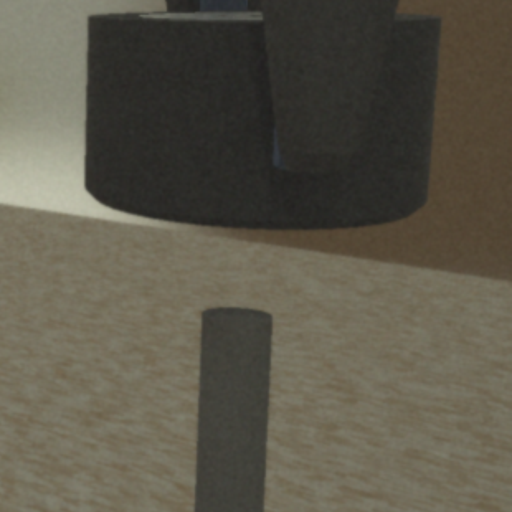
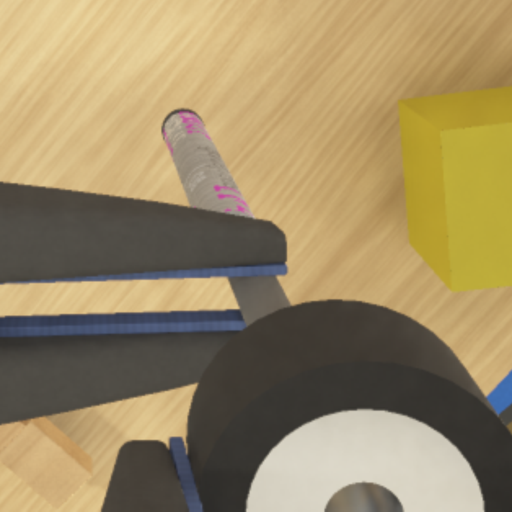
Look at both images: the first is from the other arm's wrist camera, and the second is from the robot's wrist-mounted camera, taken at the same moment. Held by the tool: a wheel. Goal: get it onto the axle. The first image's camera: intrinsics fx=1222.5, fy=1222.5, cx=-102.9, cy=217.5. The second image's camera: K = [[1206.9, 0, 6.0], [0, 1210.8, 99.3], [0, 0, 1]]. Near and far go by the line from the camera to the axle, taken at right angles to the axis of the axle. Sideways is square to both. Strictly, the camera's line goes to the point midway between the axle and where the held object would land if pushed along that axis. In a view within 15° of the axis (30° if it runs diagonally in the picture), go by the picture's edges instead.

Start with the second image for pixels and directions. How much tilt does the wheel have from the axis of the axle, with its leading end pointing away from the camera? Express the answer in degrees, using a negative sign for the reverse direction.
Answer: +1
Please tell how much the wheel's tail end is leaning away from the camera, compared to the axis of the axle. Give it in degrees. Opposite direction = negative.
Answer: -1
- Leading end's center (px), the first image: (249, 198)
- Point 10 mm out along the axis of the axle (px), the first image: (242, 194)
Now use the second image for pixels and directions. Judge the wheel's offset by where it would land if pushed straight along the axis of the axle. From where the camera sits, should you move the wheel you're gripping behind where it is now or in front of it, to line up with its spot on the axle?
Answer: In front
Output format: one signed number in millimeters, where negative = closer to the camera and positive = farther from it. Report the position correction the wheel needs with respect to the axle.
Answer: -1
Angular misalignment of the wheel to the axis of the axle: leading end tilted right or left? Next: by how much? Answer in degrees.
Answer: Right, 2°
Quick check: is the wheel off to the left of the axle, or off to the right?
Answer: It's off to the right.
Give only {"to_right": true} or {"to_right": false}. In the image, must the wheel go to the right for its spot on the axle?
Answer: {"to_right": false}
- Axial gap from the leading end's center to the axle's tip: 10 mm
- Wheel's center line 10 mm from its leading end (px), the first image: (255, 77)
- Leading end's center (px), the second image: (332, 435)
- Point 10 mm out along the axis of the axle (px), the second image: (321, 428)
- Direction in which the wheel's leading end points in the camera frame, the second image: [0.09, -0.18, 0.98]
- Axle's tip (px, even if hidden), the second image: (300, 383)
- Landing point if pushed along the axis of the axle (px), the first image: (244, 311)
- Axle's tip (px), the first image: (237, 314)
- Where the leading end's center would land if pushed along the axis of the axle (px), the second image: (311, 391)
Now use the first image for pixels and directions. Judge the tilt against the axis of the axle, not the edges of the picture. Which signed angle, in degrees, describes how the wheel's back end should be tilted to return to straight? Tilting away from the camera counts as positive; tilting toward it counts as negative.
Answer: +3°
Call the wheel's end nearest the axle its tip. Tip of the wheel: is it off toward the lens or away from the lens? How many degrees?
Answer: Away from the lens, 3°
